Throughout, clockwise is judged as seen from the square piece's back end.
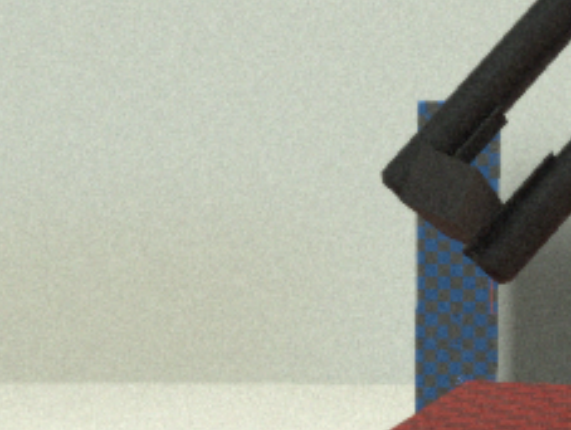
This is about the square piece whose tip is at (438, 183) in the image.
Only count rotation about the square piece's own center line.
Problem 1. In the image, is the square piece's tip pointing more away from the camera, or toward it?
toward

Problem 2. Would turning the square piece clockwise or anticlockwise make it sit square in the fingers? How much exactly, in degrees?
anticlockwise, 18 degrees
